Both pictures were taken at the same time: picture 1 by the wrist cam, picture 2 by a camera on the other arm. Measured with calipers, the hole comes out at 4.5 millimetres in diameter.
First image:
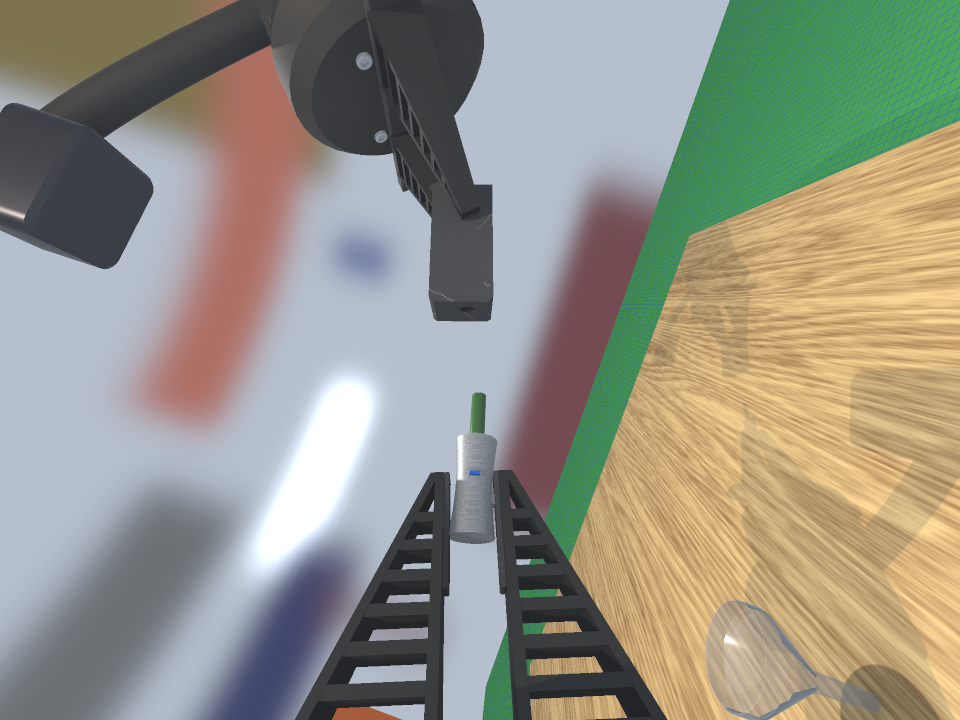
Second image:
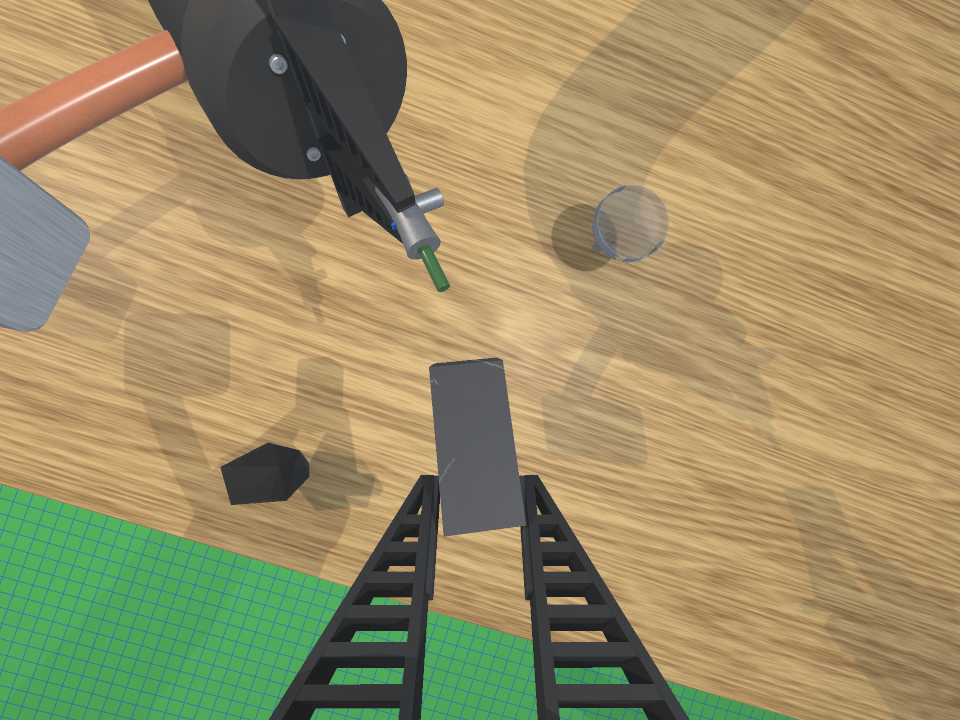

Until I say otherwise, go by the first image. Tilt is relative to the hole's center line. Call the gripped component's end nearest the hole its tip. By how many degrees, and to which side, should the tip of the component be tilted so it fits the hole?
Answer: 3° to the left
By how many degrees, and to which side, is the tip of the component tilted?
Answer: 3° to the right
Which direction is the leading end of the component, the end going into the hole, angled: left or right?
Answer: right
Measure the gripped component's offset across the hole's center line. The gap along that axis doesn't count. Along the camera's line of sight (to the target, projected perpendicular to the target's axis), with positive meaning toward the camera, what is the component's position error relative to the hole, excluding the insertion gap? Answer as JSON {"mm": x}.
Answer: {"mm": 0.9}
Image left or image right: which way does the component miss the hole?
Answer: Image right
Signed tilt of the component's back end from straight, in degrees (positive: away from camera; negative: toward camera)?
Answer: -20°
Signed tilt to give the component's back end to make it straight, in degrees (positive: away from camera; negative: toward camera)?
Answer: +20°
